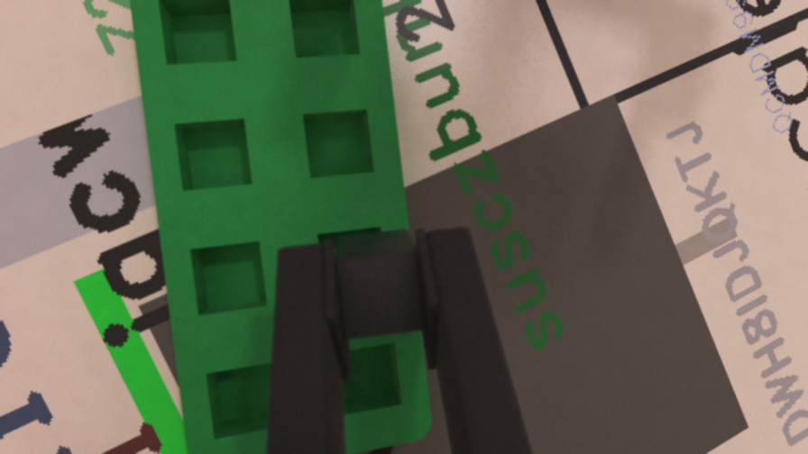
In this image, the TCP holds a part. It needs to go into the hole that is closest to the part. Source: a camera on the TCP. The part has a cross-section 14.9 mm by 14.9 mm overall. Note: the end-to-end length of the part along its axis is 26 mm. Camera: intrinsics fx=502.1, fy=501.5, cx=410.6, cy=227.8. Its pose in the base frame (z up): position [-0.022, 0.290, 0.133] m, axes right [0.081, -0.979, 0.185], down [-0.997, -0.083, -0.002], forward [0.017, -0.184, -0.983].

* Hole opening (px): (353, 261)
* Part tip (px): (377, 264)
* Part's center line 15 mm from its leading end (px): (379, 280)
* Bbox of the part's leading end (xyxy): [341, 228, 413, 299]
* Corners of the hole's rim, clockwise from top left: (317, 234), (380, 226), (388, 288), (325, 297)
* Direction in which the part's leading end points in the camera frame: [-0.09, -0.15, 0.98]
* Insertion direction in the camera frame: [-0.19, 0.00, 0.98]
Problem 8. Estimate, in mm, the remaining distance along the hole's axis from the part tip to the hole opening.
Can't tell exactly when looking along the axis: probably 2 to 16 mm. A look from the side would settle it.
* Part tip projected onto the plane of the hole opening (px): (372, 261)
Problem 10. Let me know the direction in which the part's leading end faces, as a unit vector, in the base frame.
[0.16, -0.08, -0.98]
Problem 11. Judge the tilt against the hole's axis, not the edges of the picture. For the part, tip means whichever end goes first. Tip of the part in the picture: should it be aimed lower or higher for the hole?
lower
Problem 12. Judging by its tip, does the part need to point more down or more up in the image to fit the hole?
down
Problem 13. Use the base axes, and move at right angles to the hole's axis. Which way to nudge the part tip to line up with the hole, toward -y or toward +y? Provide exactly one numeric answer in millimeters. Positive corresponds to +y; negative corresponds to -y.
4.9
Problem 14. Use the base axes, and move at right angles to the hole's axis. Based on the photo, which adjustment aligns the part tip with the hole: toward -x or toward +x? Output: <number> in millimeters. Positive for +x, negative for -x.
-0.4
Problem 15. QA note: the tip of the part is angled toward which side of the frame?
Right
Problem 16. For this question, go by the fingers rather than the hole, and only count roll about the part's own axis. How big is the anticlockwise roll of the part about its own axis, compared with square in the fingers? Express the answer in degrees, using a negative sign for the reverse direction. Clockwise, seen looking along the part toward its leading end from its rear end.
0.0
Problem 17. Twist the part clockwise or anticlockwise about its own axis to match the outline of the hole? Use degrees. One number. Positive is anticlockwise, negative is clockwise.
0.0
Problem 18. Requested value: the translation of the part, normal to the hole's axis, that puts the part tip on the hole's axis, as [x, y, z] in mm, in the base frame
[-0.4, 4.9, 0.0]
